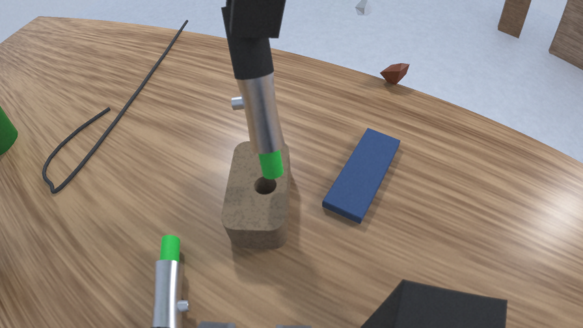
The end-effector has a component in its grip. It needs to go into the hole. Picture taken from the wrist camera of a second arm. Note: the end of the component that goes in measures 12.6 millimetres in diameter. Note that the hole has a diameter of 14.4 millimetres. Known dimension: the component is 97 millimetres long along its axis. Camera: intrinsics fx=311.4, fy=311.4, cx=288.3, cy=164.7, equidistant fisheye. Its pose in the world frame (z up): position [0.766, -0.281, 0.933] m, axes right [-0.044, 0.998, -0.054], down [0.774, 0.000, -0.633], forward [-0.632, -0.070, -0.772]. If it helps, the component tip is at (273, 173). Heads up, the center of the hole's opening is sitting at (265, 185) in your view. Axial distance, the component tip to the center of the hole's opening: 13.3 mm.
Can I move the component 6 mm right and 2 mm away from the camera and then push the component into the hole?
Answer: Not yet. That move goes the wrong way. Tilt the component's upper end 20° towards the camera, pivoting on its bottom. Move the component 6 mm left and 2 mm away from the camera. Then guide it straight in.
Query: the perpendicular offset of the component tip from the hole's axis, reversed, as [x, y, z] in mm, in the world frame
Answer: [-1.0, -6.4, 0.0]
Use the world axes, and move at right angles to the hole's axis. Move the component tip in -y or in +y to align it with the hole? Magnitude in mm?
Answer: -y, 6 mm
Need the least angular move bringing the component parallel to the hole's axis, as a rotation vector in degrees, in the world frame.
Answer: [-6, 19, 0]
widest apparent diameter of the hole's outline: 23 px
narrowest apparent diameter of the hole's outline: 18 px
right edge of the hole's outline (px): (276, 183)
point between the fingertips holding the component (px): (249, 19)
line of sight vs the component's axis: 58°
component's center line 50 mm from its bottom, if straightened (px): (263, 108)
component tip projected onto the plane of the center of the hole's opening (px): (275, 186)
